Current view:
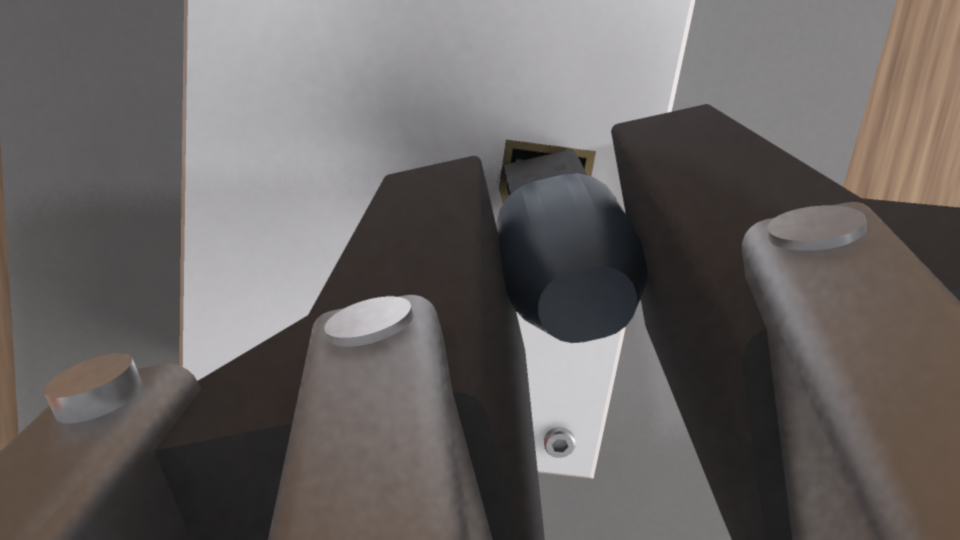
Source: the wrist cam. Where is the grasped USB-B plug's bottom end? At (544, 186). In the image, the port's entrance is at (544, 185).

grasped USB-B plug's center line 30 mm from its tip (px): (584, 296)
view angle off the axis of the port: 17 degrees
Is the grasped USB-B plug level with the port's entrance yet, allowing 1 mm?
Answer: yes
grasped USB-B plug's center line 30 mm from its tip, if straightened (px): (568, 288)
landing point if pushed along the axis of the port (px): (544, 185)
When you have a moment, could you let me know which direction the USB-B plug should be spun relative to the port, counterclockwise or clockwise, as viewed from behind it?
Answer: Clockwise
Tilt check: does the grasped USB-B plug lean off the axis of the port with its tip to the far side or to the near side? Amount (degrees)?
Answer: near side, 2 degrees
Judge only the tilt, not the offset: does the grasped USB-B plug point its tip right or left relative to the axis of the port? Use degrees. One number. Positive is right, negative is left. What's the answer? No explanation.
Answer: -2
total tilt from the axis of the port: 3 degrees
